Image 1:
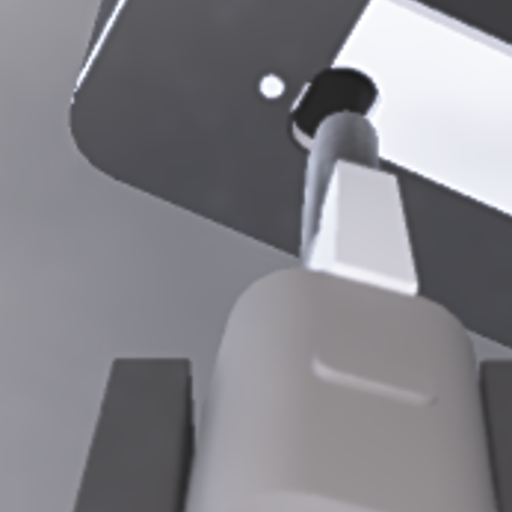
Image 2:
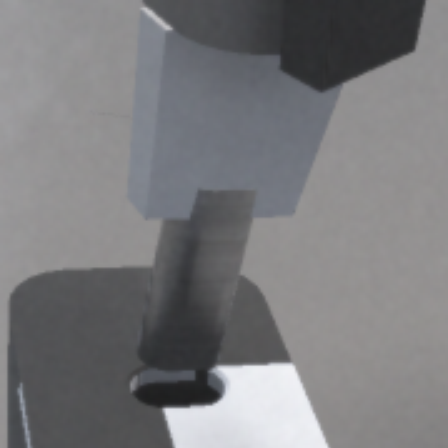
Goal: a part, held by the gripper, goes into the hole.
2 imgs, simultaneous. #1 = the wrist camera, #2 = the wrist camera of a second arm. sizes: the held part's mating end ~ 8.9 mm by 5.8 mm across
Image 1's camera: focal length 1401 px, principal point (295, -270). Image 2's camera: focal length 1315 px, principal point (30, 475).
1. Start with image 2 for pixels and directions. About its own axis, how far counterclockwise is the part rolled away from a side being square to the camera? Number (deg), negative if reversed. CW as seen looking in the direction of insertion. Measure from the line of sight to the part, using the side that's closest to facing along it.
30
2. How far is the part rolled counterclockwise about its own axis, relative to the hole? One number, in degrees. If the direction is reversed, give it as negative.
12
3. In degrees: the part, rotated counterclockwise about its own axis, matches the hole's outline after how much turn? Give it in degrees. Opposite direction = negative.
-12
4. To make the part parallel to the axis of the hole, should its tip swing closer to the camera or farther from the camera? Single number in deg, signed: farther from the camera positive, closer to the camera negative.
7
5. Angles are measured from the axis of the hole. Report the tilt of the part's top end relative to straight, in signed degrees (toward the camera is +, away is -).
-7°
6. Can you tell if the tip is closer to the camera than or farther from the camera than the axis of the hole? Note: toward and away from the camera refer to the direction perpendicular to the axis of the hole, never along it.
Closer
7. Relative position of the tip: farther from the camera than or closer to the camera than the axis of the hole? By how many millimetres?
1.3 mm closer
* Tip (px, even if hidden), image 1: (342, 153)
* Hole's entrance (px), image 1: (335, 113)
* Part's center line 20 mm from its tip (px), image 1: (339, 277)
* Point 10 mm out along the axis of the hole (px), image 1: (336, 180)
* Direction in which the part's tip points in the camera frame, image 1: [0.04, -0.19, 0.98]
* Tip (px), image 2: (176, 356)
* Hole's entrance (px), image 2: (178, 384)
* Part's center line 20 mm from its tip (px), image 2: (218, 172)
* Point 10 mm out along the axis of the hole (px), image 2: (187, 304)
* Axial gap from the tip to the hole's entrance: 4.5 mm
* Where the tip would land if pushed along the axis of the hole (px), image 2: (172, 391)
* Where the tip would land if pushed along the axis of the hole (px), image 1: (342, 124)
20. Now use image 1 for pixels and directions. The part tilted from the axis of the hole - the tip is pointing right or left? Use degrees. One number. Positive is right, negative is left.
1
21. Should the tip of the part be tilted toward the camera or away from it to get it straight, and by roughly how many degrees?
Toward the camera, 9°
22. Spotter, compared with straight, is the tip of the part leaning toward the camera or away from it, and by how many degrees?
Away from the camera, 9°
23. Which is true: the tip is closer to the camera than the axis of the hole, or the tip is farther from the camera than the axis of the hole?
Farther
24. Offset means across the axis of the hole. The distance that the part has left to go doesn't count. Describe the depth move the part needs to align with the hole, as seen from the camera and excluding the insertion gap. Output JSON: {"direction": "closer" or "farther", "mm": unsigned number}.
{"direction": "closer", "mm": 1.2}
